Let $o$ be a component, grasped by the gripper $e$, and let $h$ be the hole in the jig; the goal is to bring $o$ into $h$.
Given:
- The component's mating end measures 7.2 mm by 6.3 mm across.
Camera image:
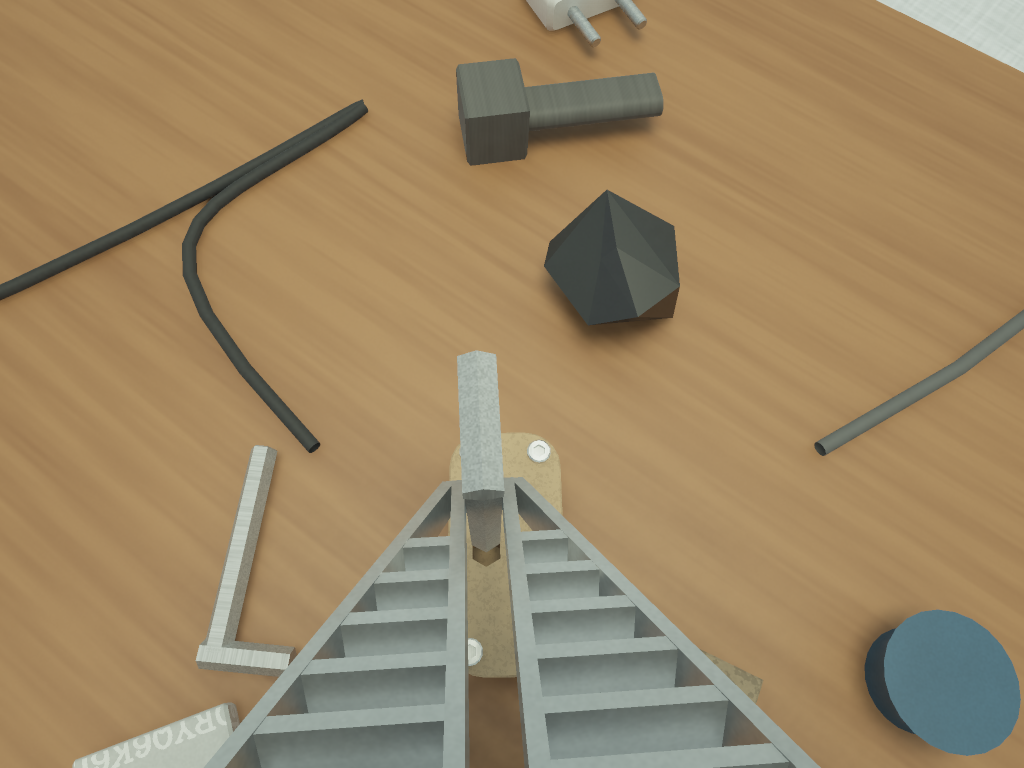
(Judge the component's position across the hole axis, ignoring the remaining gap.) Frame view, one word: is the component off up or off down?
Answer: up
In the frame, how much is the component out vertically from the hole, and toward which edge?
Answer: 0.6 mm, toward the top edge
